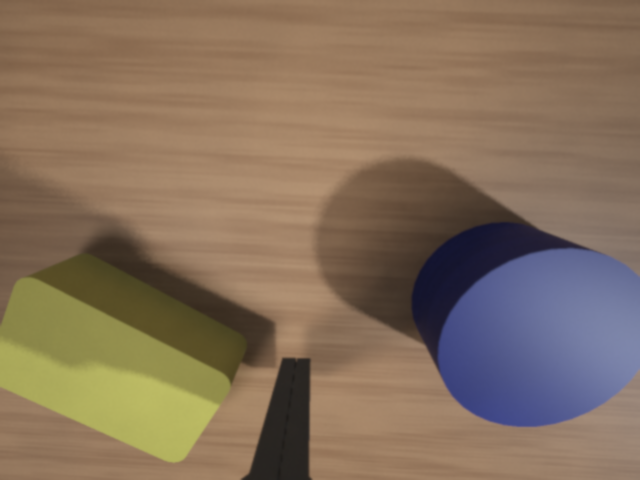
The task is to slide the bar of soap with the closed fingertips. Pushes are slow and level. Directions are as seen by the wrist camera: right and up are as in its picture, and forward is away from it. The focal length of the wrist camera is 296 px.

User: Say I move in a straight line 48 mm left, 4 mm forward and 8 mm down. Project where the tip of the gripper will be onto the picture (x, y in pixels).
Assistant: [179, 396]

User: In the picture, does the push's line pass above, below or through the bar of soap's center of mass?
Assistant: Below it

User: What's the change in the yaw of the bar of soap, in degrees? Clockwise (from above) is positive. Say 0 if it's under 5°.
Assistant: 9
